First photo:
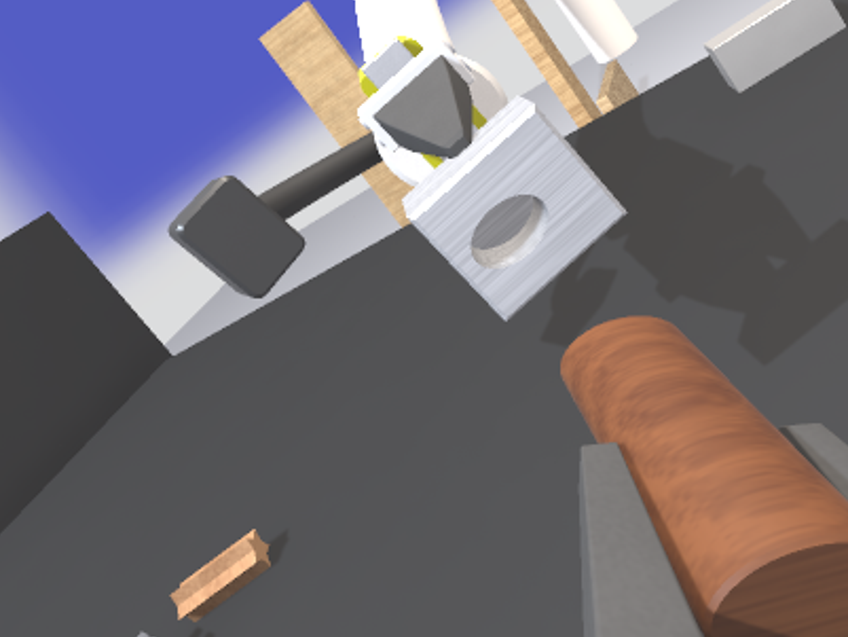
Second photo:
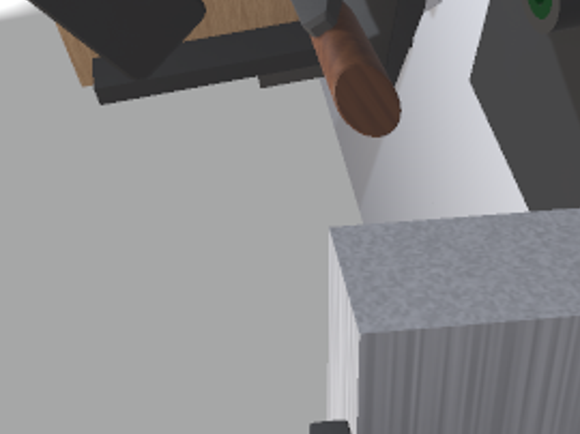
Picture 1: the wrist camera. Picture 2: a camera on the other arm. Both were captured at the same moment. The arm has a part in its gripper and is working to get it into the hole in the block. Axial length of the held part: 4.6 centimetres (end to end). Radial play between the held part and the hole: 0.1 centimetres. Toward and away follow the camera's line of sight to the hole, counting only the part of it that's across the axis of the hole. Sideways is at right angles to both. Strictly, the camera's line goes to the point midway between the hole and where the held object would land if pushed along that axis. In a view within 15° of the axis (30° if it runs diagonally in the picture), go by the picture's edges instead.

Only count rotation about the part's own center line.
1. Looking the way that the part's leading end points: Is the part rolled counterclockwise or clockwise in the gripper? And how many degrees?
Counterclockwise, 6.1 degrees
